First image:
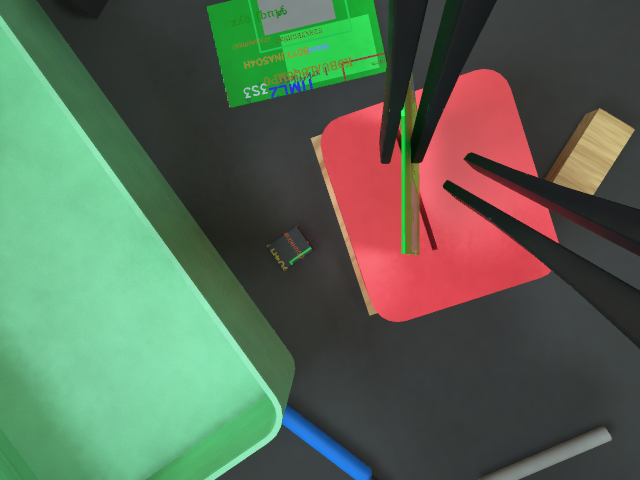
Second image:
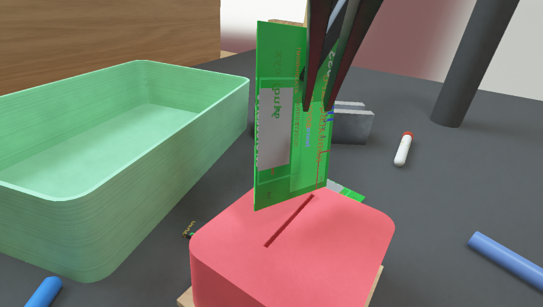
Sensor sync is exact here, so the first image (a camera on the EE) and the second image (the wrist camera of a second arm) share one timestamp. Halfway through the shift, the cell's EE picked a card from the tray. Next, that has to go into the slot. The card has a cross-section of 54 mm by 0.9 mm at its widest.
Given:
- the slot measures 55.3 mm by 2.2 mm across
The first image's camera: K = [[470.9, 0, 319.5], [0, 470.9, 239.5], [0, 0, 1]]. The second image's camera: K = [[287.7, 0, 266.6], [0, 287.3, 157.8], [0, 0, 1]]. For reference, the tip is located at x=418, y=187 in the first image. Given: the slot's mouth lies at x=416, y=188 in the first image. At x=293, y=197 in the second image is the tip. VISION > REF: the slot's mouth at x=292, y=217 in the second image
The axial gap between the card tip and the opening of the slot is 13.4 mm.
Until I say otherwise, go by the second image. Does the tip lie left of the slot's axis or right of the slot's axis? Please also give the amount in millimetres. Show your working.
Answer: Tip at x=293, y=197, slot at x=292, y=217
Gap along the axis ≈ 13.4 mm
Pushed straight in, it lands at x=290, y=216
Its miss has a component of 2.3 px left
Scale that way ≈ 1.76 px/mm
Offset = 2.3 / 1.76 = 1.3 mm
=> Left, 1.3 mm
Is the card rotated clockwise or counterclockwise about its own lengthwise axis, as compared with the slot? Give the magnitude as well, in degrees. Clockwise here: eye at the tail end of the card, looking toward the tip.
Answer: Clockwise, 18 degrees
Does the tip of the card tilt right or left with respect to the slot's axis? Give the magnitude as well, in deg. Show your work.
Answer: Tip at x=293, y=197
50 mm back along its center line: x=299, y=106
If it were straight, that would be at x=308, y=112
The difference has a component of 10.3 px left
At about 2.1 px/mm, that's 10.3 / 2.1 = 4.9 mm
Its tail end leans asin(4.9 / 50) = 6° that way, so its tip points right
=> Right, 6 degrees
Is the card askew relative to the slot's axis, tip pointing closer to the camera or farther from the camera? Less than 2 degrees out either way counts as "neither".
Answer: Closer
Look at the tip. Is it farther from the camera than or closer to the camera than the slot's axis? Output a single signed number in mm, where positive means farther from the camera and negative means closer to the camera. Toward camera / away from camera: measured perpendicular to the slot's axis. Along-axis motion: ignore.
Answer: 0.6
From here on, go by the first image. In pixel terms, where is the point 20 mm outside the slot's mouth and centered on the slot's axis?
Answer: x=424, y=186
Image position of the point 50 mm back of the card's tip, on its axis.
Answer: x=411, y=164
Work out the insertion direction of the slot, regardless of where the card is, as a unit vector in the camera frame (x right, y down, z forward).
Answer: [0.03, -0.06, 1.00]
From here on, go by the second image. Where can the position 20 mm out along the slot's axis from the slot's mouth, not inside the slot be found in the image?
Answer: x=297, y=189
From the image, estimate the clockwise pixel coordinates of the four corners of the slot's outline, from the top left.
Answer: x=312, y=193, x=315, y=195, x=267, y=247, x=263, y=245
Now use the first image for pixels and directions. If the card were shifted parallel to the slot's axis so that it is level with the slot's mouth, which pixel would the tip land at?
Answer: x=412, y=189
